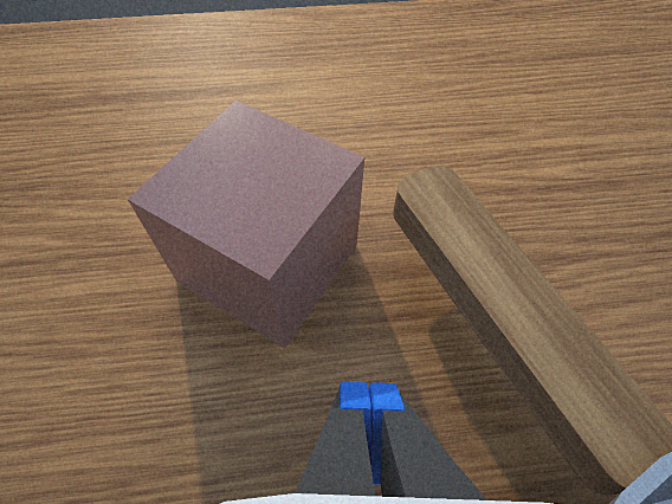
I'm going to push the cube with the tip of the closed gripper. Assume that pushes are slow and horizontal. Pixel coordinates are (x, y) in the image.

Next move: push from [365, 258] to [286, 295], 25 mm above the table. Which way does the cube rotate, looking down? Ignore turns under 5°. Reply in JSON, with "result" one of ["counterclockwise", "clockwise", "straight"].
{"result": "clockwise"}
